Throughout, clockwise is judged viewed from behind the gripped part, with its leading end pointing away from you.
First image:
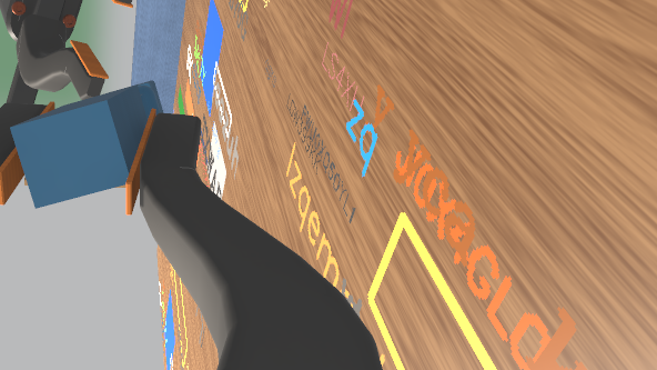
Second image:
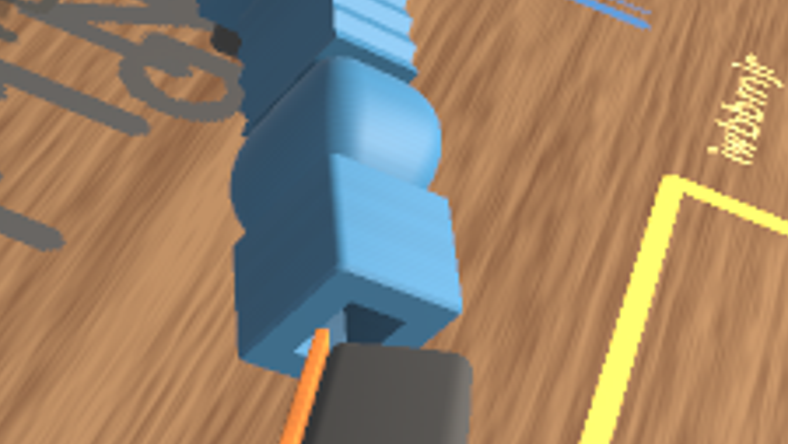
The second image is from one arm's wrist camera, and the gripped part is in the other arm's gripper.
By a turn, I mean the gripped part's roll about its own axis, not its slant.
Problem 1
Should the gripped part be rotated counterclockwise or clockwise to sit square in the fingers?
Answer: Clockwise
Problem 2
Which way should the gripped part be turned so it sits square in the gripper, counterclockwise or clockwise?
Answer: Clockwise
